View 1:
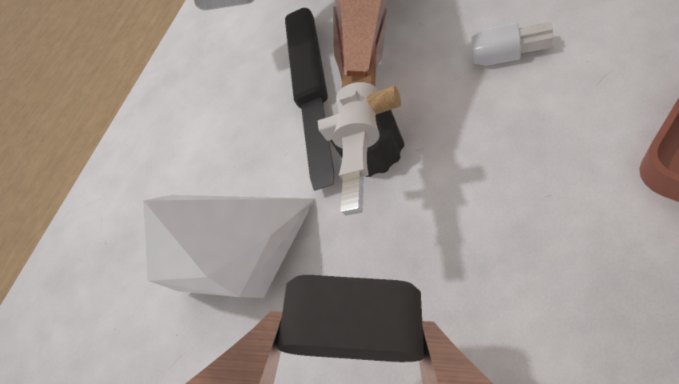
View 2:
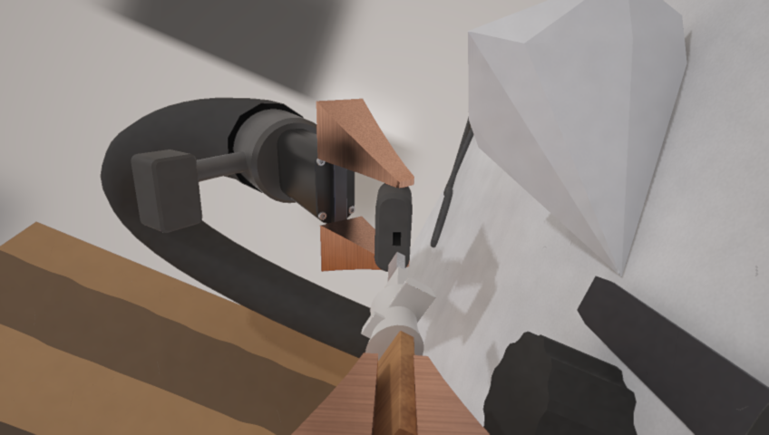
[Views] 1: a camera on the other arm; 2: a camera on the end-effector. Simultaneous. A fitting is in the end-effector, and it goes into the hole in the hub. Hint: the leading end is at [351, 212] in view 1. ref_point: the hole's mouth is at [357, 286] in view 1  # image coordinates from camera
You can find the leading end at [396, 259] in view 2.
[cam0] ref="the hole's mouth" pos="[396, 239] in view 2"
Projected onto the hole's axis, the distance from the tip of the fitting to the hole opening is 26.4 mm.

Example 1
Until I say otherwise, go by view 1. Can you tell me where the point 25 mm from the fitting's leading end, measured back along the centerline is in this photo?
[354, 154]
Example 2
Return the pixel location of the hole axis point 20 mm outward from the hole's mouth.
[360, 228]
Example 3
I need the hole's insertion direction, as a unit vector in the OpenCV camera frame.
[-0.06, 0.85, -0.53]
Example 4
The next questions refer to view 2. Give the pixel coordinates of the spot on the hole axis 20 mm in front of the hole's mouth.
[396, 259]
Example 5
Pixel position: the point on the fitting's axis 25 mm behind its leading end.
[395, 293]
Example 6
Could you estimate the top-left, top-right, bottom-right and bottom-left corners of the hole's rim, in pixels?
[392, 231], [401, 232], [400, 246], [392, 245]
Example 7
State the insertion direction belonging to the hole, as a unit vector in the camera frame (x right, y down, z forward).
[0.04, -0.38, 0.92]
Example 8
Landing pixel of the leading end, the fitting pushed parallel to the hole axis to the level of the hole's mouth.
[397, 232]
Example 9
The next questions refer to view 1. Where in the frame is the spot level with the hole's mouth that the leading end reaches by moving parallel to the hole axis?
[347, 286]
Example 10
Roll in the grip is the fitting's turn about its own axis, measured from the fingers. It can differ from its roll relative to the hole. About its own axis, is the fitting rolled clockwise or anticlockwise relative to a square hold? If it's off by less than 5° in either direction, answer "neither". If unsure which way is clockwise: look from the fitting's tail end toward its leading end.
clockwise
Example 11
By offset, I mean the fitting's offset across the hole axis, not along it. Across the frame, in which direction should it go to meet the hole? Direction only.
right
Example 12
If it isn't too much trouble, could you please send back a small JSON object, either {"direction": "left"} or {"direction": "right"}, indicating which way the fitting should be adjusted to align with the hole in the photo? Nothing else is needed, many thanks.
{"direction": "right"}
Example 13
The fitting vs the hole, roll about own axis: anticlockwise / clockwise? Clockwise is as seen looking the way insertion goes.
clockwise
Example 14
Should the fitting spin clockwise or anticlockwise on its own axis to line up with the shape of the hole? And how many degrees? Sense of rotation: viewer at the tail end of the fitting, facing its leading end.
27.9° anticlockwise
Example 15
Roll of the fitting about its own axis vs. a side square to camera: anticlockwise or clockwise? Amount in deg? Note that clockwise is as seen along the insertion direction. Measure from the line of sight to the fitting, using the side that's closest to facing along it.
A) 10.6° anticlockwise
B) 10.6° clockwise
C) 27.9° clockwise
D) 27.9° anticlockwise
C
